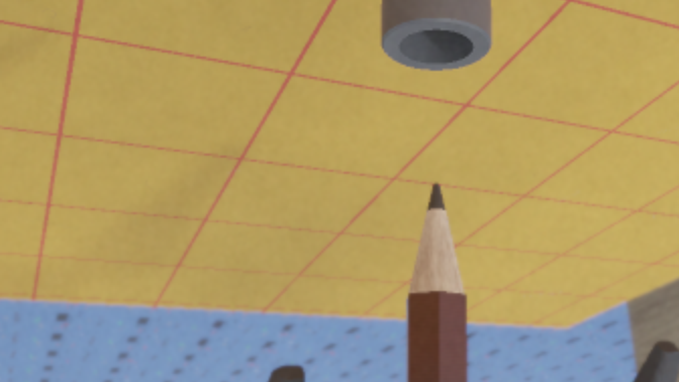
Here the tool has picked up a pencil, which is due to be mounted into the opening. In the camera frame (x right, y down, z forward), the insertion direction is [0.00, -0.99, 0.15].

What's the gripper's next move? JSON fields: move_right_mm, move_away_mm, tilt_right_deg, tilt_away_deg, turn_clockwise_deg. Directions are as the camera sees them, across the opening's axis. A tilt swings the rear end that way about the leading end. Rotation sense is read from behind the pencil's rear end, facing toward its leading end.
{"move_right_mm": 0.0, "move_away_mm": -0.2, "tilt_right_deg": 0, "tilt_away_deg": 0, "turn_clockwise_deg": 0}
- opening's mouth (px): (436,47)
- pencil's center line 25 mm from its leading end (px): (436,347)
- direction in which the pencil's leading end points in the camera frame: [0.00, -0.99, 0.15]
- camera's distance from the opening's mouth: 14.2 cm
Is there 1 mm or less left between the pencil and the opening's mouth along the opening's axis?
no
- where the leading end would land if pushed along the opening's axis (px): (436,48)
